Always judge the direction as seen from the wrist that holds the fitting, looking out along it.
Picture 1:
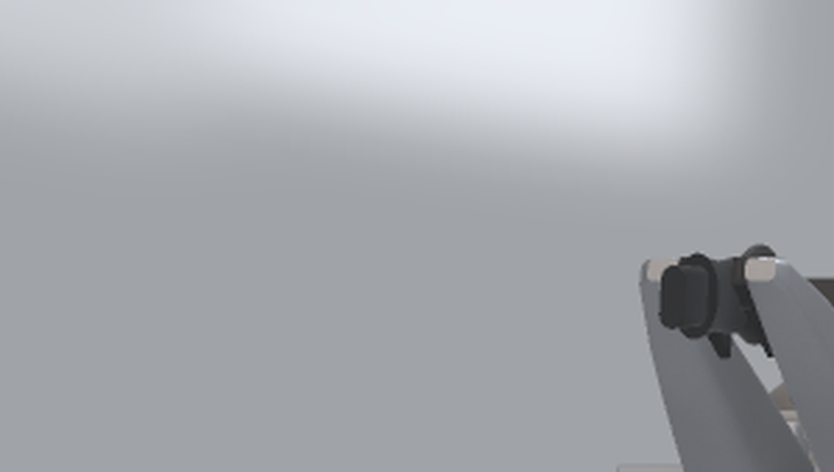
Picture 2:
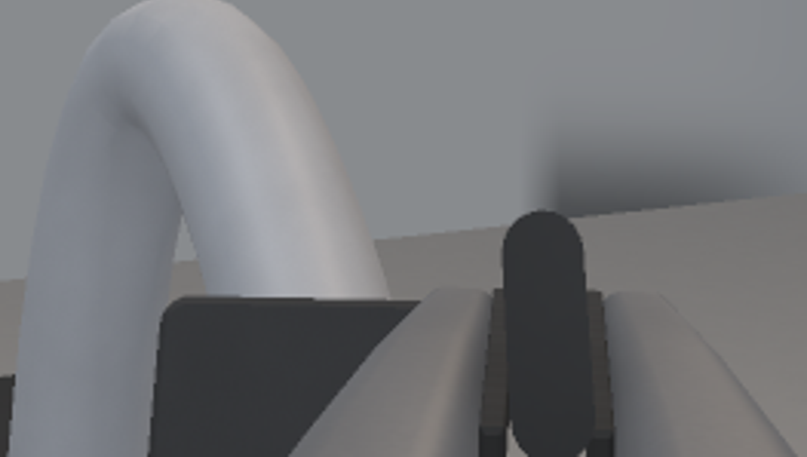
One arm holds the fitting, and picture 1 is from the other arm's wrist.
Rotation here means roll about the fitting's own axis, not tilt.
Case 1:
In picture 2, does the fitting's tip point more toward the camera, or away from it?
Away
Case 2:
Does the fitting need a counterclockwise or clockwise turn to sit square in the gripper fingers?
Clockwise
